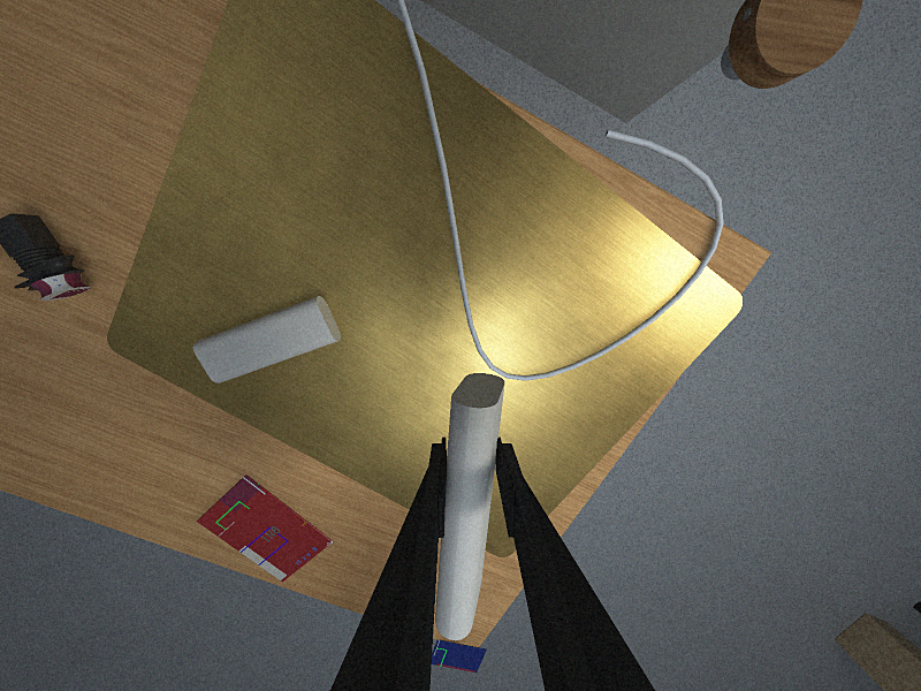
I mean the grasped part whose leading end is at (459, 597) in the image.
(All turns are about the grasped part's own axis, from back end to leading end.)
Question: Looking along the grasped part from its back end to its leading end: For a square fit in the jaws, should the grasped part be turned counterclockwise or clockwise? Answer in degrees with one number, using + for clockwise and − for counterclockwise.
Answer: -15

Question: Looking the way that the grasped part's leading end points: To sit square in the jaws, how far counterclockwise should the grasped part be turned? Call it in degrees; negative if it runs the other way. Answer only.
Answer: 15

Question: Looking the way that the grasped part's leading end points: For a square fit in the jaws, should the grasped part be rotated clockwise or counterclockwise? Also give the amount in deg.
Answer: 15° counterclockwise

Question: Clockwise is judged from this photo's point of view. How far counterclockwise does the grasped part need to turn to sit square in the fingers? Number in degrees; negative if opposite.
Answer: 15
